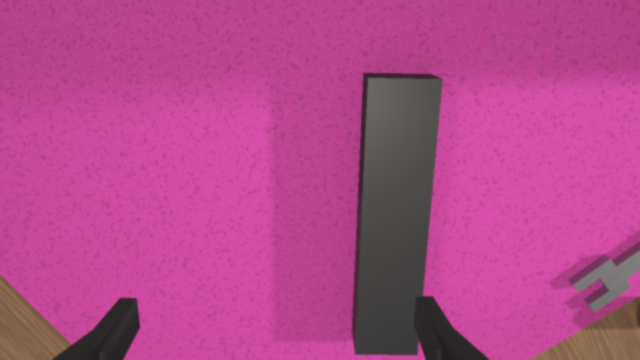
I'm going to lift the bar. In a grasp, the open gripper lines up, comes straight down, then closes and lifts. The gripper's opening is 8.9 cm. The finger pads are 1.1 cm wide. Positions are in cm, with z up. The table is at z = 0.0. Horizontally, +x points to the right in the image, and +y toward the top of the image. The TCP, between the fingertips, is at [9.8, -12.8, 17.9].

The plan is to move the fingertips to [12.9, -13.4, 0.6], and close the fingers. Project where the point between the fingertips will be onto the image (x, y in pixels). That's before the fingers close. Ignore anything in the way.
[339, 171]

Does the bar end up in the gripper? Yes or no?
No
